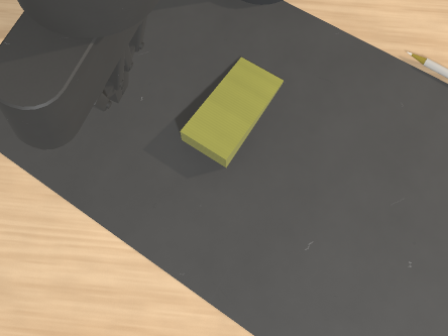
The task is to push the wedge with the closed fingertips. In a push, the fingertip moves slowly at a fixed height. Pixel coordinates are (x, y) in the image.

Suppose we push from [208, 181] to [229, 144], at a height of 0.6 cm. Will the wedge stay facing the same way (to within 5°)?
No
